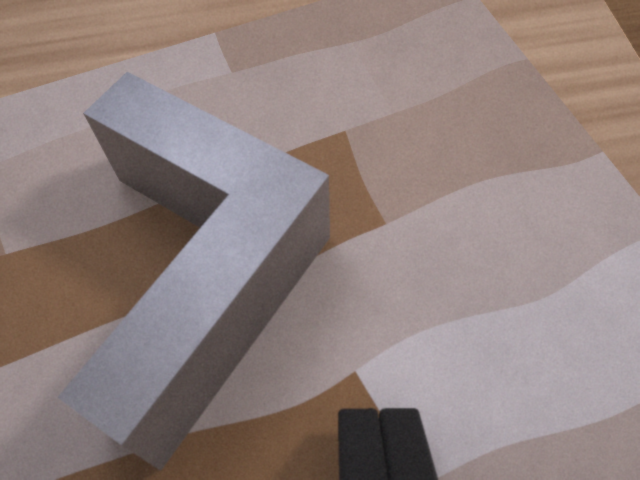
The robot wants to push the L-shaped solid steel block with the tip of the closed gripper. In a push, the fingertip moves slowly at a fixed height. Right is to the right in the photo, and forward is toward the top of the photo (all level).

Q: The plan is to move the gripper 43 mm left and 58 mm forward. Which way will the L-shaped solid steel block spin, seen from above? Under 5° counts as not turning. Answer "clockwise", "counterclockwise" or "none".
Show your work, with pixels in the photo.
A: The push goes from (378, 426) to (213, 212).
In the photo, it goes mostly up.
The center of mass is at (204, 245). Projected to the push's height, it's at (212, 264).
The push's line passes right of the center of mass.
Pushing up, right of the center of mass, turns it counterclockwise.
Answer: counterclockwise
